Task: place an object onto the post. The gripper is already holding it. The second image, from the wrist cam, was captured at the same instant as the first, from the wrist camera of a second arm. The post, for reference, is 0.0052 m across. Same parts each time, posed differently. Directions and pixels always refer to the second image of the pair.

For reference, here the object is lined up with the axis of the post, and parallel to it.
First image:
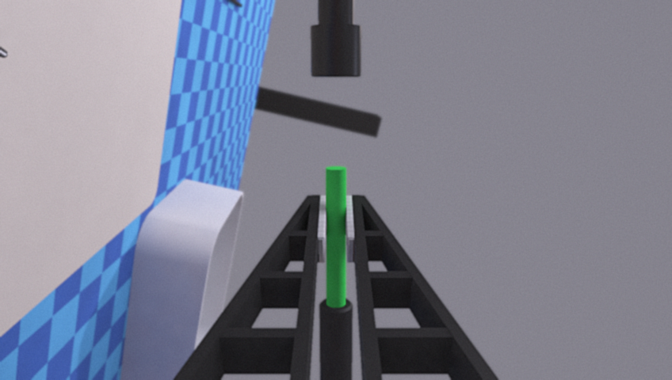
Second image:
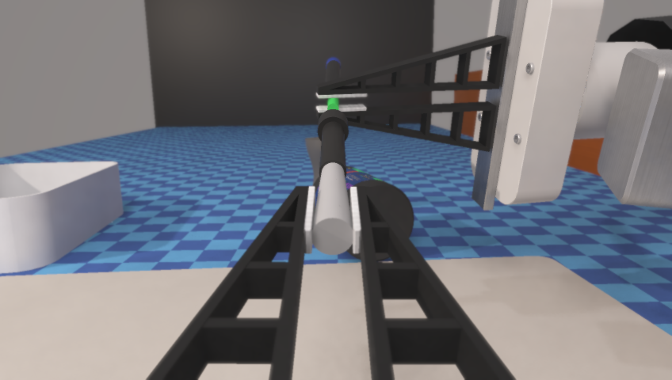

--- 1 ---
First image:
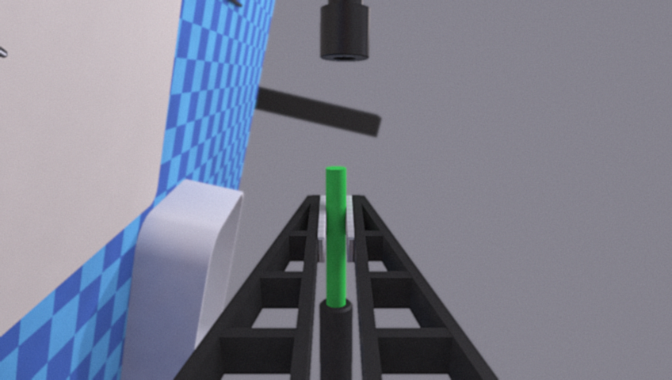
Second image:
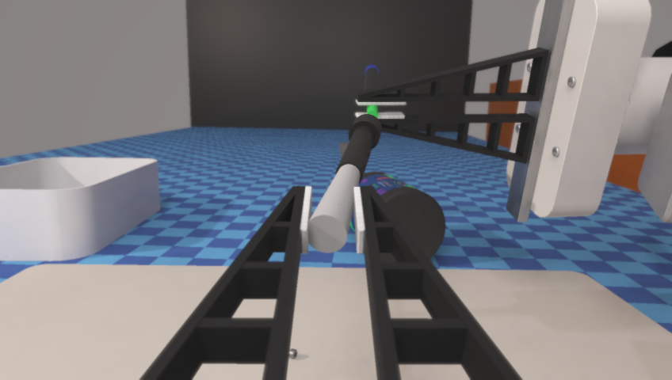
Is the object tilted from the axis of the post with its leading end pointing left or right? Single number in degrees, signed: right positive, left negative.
+6
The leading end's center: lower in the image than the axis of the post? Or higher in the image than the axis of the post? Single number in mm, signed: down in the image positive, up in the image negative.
-2
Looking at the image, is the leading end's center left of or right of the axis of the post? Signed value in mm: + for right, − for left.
-2
